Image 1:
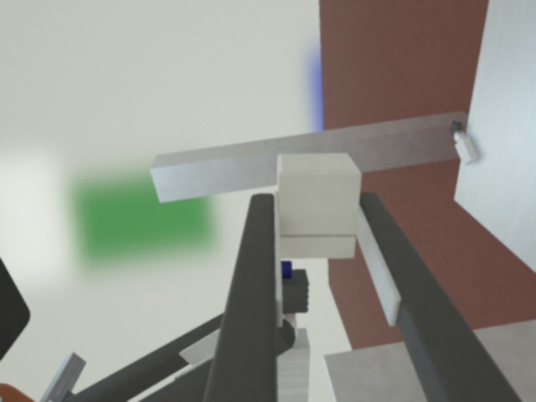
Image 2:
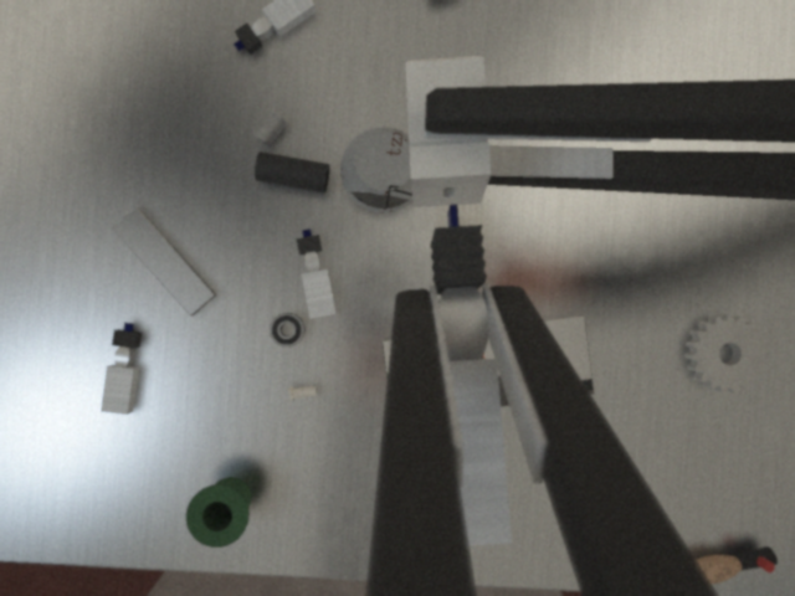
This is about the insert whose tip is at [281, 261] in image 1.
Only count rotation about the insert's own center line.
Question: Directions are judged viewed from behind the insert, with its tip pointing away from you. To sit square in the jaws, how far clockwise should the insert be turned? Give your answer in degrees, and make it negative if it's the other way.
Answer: 0
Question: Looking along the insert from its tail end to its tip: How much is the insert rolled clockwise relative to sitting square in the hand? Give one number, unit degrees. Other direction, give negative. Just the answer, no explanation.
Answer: 0
